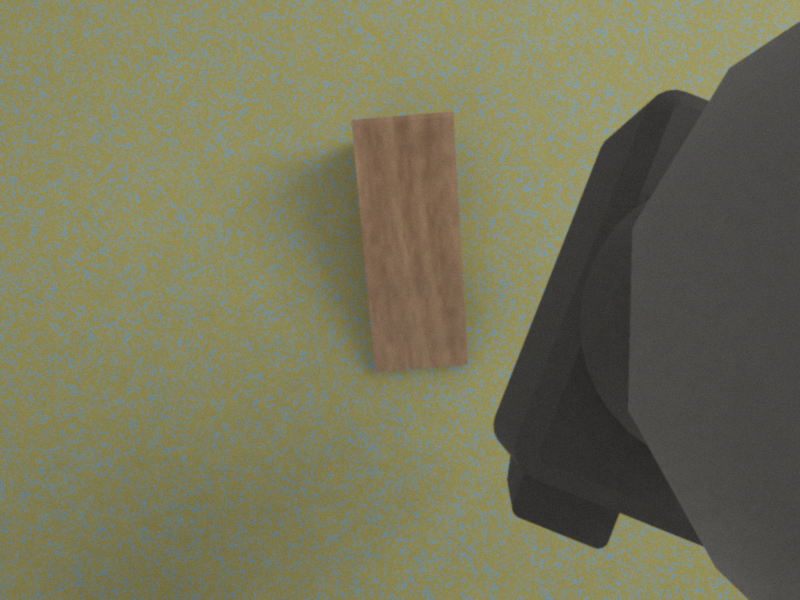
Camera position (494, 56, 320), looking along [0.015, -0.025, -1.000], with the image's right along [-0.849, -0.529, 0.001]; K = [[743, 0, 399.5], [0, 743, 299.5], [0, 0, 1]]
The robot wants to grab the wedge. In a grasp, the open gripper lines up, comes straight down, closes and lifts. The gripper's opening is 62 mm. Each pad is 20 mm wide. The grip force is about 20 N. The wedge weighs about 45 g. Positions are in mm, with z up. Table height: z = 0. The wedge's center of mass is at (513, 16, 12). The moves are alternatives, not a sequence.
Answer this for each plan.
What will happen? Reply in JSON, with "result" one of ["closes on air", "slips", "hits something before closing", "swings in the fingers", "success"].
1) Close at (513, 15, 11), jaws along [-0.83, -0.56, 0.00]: {"result": "success"}
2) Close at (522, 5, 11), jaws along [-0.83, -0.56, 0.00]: {"result": "success"}
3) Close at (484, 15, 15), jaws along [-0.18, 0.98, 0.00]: {"result": "slips"}
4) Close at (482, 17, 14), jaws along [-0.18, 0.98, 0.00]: {"result": "slips"}
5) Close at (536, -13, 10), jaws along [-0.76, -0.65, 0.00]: {"result": "success"}
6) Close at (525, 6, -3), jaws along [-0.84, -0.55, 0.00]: {"result": "hits something before closing"}
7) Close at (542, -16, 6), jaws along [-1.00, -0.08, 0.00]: {"result": "hits something before closing"}
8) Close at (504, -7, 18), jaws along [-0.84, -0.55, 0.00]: {"result": "hits something before closing"}
